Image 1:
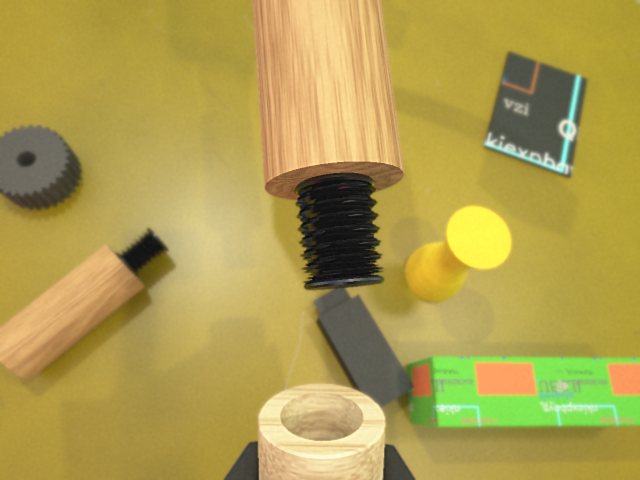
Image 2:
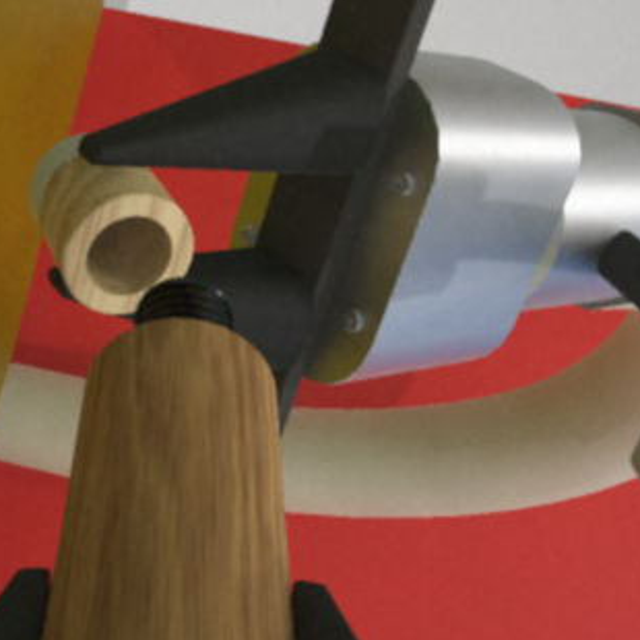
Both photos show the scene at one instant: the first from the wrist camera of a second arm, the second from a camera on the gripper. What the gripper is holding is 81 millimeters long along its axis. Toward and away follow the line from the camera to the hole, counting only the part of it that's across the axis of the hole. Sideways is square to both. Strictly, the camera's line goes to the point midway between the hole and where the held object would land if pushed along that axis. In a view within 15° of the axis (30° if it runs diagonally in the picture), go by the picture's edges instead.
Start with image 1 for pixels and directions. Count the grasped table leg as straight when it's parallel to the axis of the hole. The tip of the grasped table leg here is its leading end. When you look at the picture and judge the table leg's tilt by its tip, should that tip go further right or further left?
The tip should go further left.
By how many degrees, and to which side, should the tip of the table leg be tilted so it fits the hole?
6.7° to the left
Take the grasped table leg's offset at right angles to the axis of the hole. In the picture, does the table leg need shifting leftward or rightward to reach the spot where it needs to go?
It needs shifting leftward.
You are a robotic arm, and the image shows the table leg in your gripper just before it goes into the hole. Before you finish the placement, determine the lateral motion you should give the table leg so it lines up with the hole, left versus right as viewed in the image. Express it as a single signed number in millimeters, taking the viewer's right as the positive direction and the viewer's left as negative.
-3.8 mm
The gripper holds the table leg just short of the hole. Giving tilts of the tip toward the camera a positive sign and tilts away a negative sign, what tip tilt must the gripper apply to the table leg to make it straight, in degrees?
-20.7°
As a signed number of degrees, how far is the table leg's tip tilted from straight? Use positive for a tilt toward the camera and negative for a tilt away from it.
+20.7°
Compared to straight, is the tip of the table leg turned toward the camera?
Yes
